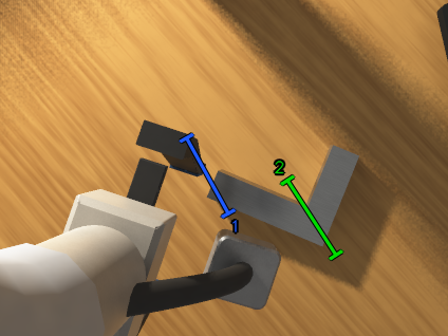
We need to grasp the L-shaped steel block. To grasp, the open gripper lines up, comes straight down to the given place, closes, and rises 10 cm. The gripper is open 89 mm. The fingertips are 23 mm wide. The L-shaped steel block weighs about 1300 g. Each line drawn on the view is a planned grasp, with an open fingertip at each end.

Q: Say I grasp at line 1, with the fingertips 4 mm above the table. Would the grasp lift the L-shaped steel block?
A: No
